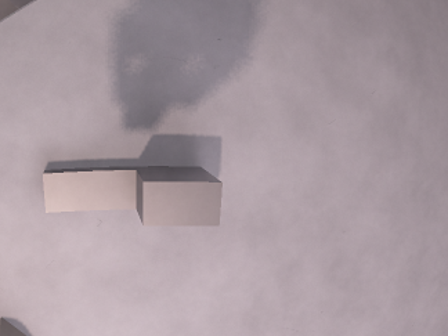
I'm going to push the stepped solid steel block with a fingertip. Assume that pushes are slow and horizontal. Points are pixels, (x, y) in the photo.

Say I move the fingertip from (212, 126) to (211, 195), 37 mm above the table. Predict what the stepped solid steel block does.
It slides, and turns clockwise by about 20° (seen from above).
